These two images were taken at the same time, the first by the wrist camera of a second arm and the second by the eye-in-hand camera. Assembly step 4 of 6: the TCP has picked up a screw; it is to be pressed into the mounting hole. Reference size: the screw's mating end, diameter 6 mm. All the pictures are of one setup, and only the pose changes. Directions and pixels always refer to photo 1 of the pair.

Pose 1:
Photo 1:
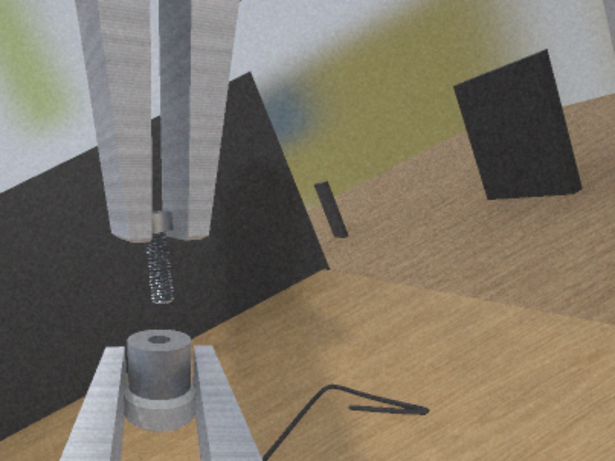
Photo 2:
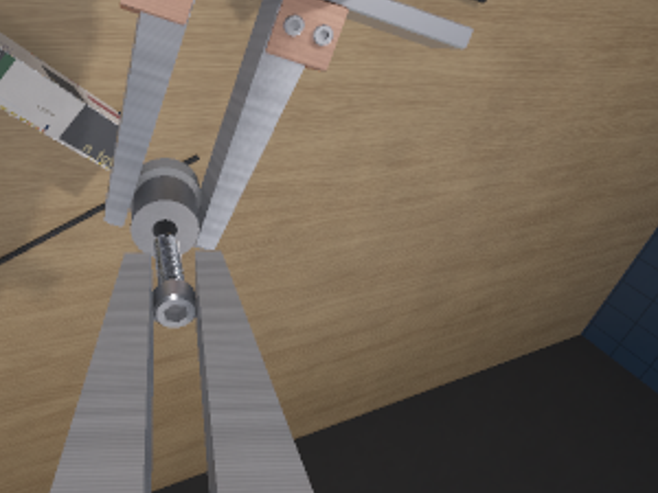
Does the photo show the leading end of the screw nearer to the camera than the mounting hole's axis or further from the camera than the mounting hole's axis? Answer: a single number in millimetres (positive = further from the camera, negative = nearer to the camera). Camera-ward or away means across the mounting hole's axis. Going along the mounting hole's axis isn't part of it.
-4.2
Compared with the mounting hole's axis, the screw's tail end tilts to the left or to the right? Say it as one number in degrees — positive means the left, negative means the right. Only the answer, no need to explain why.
6
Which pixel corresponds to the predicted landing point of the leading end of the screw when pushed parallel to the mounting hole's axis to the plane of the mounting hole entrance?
[163, 344]

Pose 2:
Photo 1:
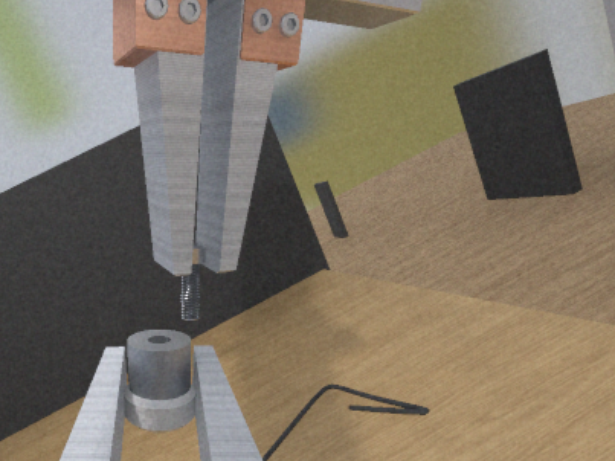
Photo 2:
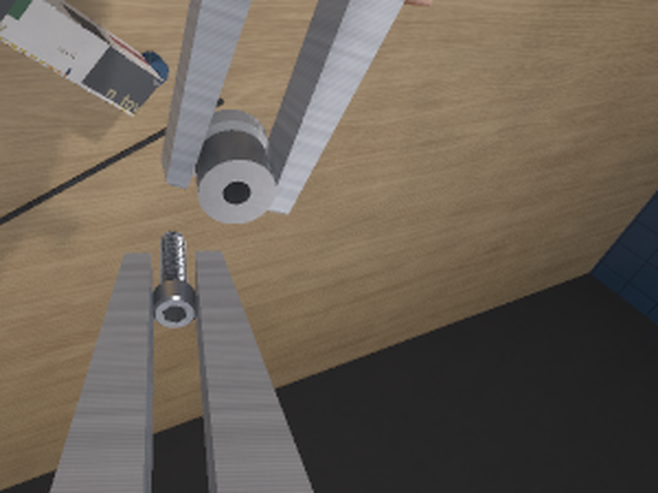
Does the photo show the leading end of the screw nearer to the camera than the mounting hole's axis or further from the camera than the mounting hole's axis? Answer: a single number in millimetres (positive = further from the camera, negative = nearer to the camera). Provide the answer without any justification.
17.3
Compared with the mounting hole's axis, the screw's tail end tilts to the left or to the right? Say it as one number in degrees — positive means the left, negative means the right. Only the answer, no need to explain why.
0
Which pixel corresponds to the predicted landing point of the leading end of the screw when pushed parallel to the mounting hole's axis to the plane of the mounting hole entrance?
[190, 321]

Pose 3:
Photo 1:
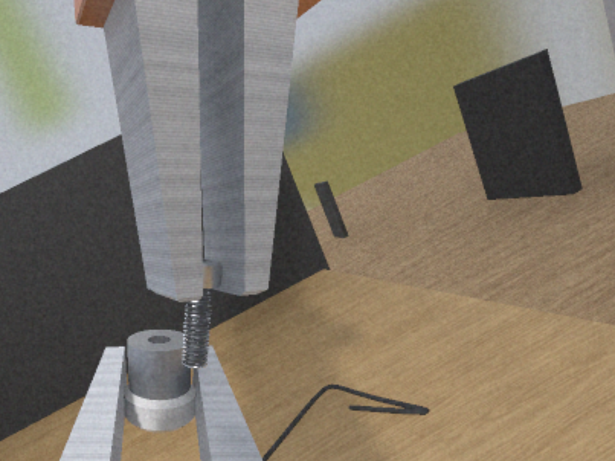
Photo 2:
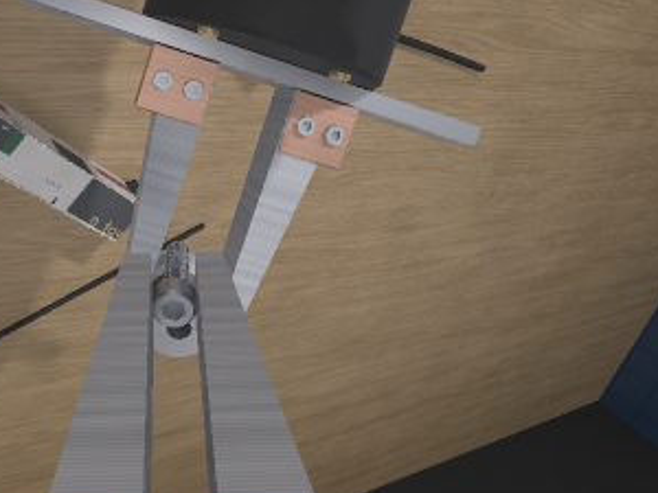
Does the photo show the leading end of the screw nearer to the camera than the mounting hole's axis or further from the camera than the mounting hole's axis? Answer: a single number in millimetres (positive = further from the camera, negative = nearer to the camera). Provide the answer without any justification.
-22.5
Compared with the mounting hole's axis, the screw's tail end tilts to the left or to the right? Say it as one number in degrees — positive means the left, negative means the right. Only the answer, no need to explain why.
-3
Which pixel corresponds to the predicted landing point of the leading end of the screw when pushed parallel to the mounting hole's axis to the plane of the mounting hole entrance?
[194, 373]

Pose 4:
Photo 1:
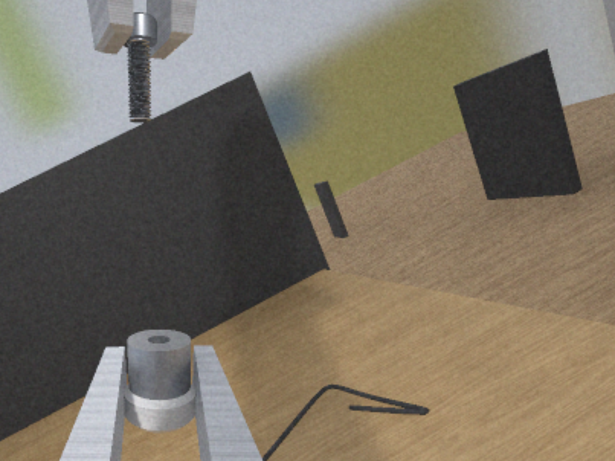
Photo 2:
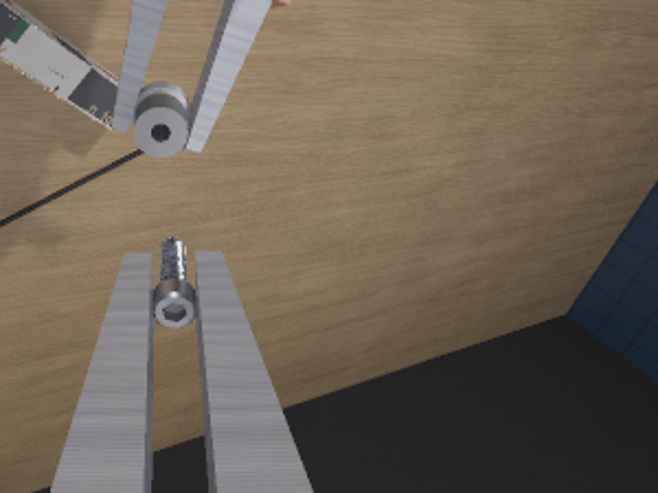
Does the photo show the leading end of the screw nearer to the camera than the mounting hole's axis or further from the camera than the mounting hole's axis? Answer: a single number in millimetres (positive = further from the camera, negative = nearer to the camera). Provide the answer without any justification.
3.6
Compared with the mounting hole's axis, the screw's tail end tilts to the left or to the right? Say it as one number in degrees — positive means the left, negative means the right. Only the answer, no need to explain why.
0
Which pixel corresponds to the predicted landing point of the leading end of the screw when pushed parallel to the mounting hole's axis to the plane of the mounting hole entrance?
[144, 335]

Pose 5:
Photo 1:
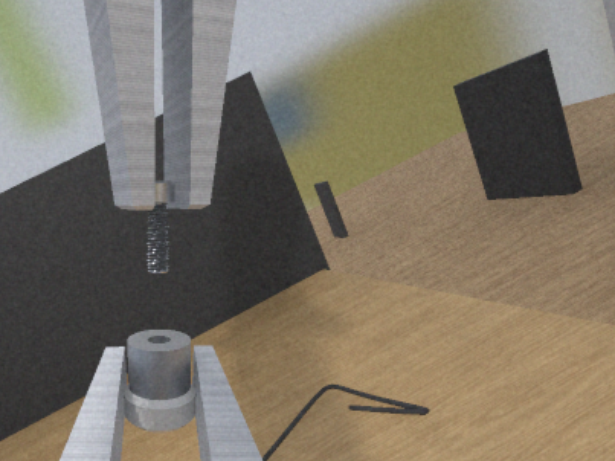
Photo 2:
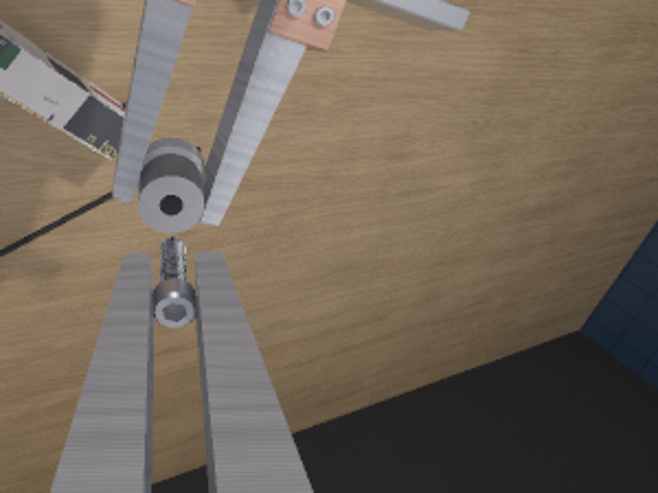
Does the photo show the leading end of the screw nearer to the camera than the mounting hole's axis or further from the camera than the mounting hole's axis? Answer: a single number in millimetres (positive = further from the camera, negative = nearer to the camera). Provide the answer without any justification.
0.0
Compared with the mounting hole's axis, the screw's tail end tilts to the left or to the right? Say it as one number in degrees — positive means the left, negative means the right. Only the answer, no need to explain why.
0
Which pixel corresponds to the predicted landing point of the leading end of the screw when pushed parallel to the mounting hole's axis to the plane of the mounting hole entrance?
[159, 339]
